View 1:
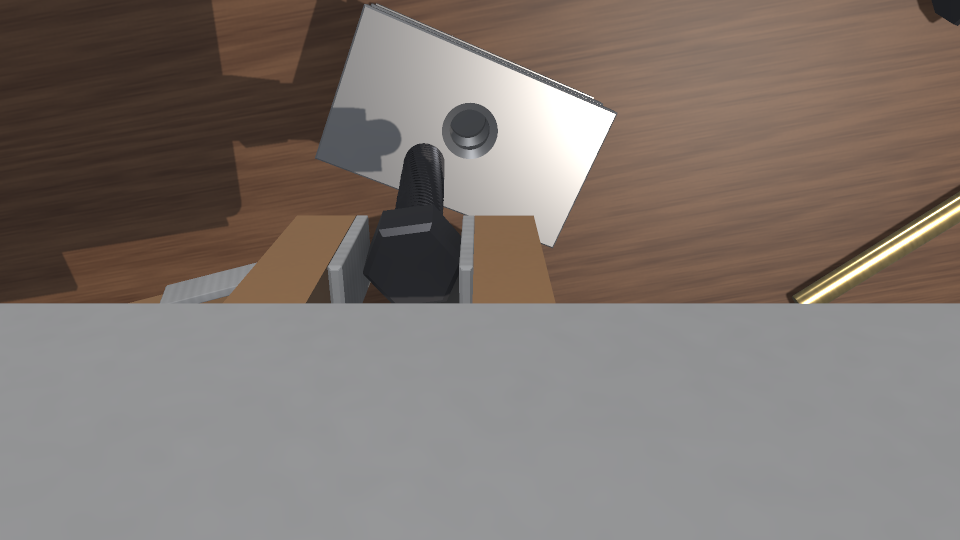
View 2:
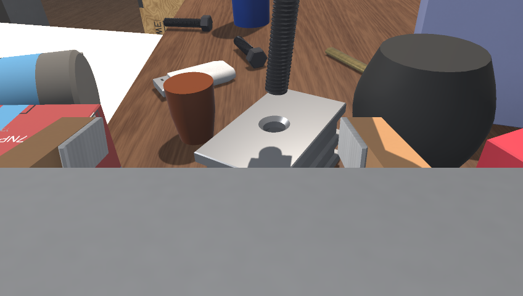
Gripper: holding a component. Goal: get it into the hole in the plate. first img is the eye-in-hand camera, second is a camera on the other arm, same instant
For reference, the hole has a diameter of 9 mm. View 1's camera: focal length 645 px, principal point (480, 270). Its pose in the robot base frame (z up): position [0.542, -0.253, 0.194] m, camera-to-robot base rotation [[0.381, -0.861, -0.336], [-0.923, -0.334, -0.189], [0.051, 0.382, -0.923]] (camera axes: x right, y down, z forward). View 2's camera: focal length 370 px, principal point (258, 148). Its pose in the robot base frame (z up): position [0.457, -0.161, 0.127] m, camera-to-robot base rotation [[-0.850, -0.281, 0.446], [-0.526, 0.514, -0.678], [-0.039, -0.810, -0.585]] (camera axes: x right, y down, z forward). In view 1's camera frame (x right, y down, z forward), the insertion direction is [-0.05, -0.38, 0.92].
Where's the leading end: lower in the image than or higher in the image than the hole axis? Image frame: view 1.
Lower
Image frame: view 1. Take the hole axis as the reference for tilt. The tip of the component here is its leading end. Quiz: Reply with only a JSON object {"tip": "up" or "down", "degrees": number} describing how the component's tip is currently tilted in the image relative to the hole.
{"tip": "up", "degrees": 7}
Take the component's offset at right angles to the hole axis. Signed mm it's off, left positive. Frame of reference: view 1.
9.6 mm
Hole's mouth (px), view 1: (469, 131)
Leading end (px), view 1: (424, 161)
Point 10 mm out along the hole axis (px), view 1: (471, 140)
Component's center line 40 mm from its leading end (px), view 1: (414, 257)
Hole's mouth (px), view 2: (274, 123)
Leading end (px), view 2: (276, 90)
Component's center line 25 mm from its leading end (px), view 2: (284, 16)
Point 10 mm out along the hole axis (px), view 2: (273, 101)
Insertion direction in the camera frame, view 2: [0.04, 0.81, 0.58]
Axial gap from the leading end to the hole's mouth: 19.7 mm
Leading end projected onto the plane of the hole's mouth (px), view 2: (276, 137)
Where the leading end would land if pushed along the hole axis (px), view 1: (426, 141)
